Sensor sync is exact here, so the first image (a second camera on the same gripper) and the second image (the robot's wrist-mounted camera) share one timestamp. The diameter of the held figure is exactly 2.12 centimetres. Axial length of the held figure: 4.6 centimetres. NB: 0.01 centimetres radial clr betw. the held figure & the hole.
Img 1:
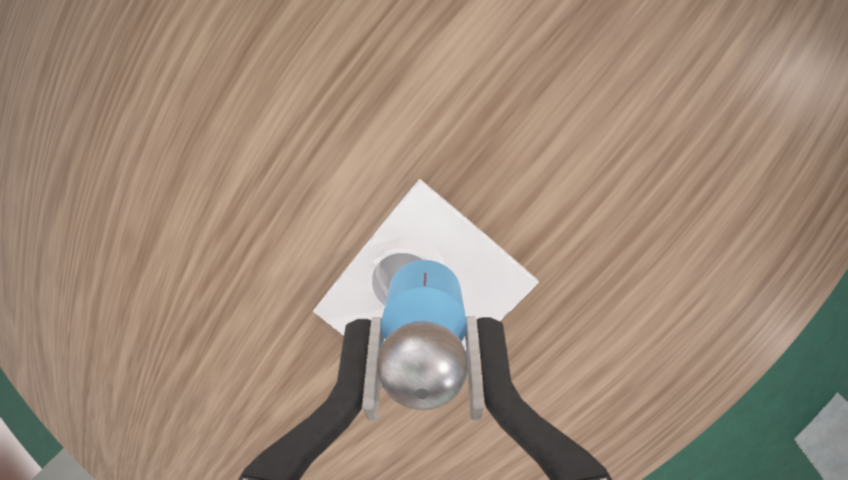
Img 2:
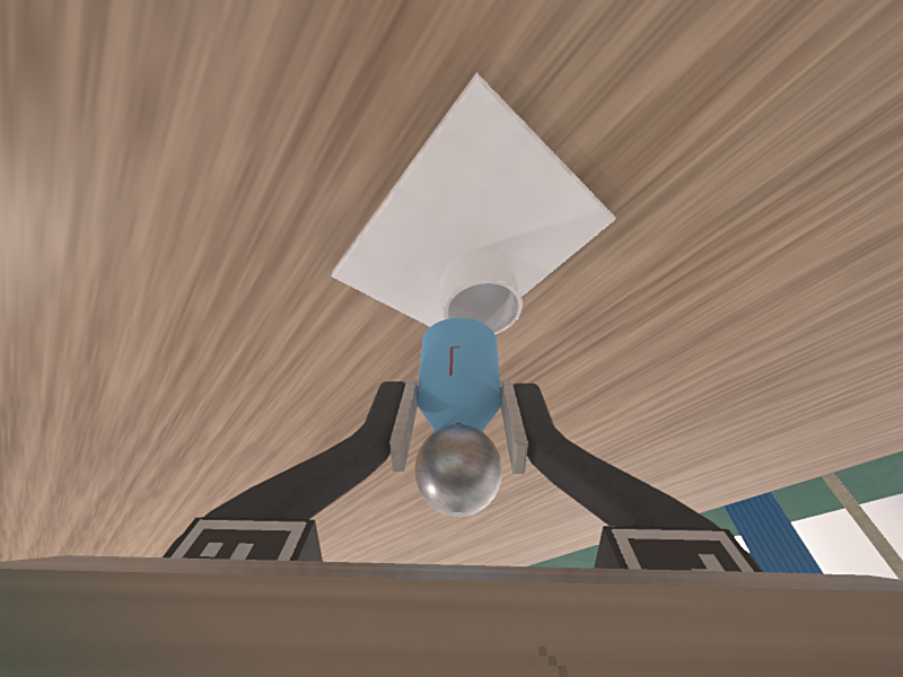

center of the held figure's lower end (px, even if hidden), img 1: [424, 293]
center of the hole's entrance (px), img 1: [404, 284]
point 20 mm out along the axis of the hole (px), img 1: [392, 312]
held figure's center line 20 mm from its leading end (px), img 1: [423, 326]
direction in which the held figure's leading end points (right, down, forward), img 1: [0.02, -0.29, 0.96]
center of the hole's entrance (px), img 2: [483, 311]
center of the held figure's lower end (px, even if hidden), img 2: [459, 342]
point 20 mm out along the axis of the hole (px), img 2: [493, 363]
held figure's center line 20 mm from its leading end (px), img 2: [459, 403]
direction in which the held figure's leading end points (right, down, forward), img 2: [0.02, -0.74, 0.67]
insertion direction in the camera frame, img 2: [-0.08, -0.74, 0.67]
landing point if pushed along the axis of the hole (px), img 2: [456, 317]
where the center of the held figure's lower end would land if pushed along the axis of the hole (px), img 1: [428, 279]
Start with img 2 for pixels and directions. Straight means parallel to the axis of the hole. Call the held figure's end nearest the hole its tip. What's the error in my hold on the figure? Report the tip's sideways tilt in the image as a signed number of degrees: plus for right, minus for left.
5.9°
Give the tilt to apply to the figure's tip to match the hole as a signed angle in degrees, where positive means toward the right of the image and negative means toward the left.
-5.9°
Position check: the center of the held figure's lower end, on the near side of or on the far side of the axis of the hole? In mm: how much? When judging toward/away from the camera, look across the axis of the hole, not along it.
0.7 mm to the far side
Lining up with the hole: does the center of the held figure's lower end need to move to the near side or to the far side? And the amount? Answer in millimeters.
0.7 mm to the near side
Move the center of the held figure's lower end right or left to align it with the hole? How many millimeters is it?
8.2 mm right
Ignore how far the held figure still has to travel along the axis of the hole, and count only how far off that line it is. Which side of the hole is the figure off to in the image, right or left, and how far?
Left, 8.2 mm
